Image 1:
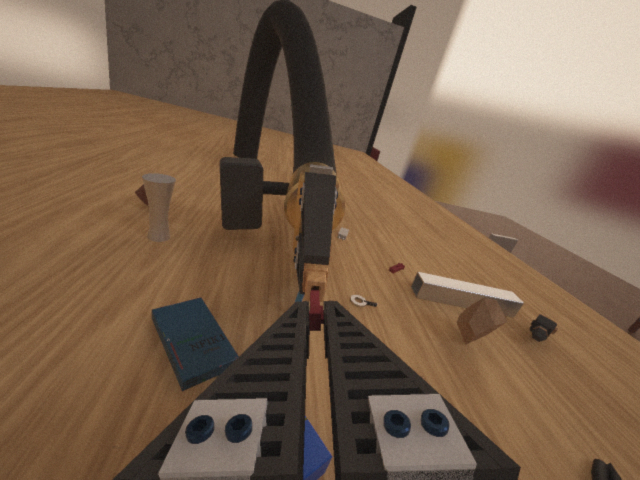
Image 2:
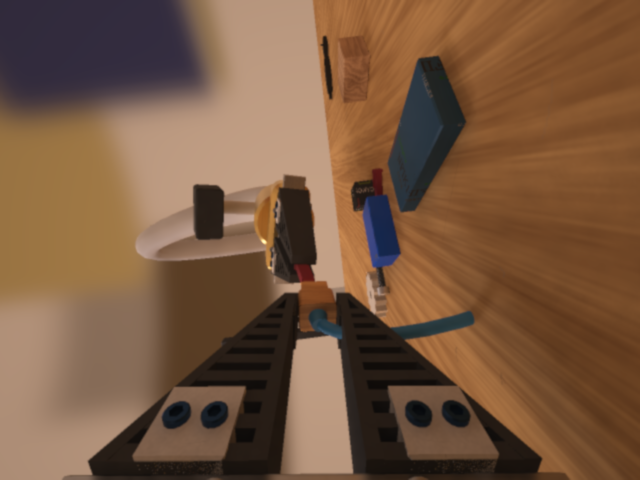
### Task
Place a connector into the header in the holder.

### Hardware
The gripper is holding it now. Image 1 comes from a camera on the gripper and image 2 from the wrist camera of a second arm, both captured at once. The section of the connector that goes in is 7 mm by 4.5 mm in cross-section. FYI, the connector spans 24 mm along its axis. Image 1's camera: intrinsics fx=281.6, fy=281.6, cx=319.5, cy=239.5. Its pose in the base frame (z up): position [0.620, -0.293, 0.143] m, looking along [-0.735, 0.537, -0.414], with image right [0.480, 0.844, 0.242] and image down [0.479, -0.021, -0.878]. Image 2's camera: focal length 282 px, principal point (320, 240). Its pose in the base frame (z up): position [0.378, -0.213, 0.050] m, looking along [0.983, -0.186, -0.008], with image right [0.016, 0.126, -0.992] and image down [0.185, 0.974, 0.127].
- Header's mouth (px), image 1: (315, 291)
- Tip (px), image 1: (314, 296)
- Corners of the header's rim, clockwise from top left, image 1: (311, 285), (320, 286), (319, 298), (309, 297)
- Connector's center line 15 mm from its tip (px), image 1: (315, 311)
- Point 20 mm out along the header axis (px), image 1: (315, 315)
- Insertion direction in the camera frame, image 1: [-0.03, -0.39, 0.92]
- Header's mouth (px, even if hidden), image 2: (313, 290)
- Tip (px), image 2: (308, 282)
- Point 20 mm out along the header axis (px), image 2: (311, 273)
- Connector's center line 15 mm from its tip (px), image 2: (303, 270)
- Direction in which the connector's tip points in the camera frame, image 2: [0.21, 0.31, -0.93]
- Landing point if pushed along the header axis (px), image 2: (309, 289)
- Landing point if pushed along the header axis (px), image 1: (314, 288)
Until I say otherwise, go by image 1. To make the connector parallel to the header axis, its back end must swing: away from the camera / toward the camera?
Away
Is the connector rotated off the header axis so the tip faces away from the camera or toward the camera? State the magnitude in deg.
7.0° away
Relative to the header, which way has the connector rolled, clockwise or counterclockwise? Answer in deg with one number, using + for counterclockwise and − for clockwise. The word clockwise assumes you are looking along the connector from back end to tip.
7.3
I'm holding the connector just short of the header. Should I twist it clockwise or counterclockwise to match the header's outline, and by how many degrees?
Clockwise, 7.3 degrees.
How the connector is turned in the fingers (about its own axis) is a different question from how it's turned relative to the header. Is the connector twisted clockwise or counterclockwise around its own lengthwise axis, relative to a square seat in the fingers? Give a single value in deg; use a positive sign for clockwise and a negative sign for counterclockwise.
0.0
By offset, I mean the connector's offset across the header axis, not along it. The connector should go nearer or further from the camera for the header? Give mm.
Further, 2.3 mm.
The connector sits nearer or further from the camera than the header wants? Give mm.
Nearer, 2.3 mm.
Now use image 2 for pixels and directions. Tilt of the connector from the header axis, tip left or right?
Right
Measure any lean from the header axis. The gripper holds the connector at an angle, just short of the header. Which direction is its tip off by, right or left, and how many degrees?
Right, 6.7 degrees
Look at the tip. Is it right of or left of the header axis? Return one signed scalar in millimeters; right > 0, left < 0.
-2.2
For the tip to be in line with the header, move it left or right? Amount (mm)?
2.2 mm right
